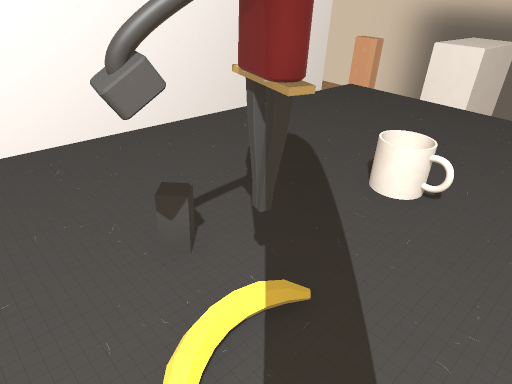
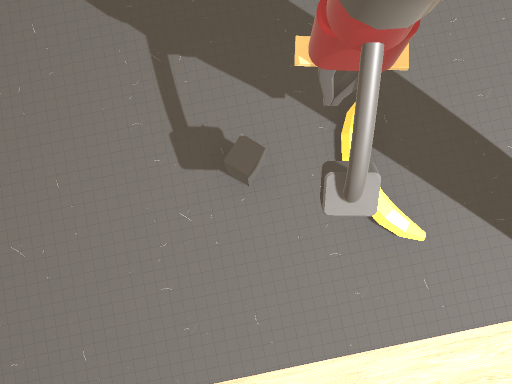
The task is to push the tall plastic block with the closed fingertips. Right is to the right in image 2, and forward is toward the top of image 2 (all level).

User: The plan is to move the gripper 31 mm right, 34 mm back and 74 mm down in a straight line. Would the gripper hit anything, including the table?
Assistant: Yes.
